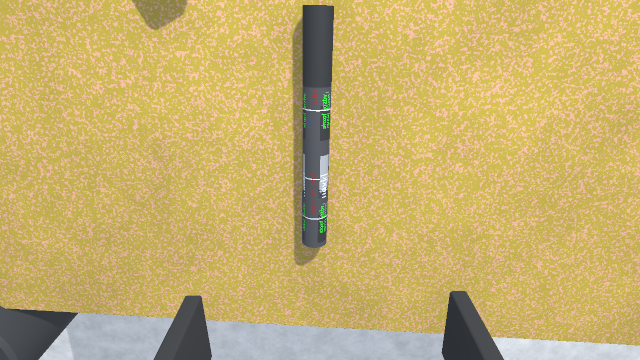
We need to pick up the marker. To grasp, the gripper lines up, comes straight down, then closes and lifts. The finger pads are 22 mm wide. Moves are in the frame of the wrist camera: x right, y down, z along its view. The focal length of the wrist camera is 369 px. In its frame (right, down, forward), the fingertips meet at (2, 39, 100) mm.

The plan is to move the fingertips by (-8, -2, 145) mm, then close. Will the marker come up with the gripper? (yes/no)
yes

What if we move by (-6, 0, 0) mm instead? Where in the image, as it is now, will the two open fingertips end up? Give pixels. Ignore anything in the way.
(187, 324) and (423, 320)

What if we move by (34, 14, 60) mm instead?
(327, 302) and (474, 300)

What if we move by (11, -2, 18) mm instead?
(259, 295) and (459, 292)

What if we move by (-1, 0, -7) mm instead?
(193, 336) and (448, 332)

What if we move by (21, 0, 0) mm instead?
(286, 324) and (522, 320)

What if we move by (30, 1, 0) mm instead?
(319, 330) and (556, 326)

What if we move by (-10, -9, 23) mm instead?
(200, 269) and (391, 265)

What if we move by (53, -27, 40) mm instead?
(378, 211) and (547, 208)
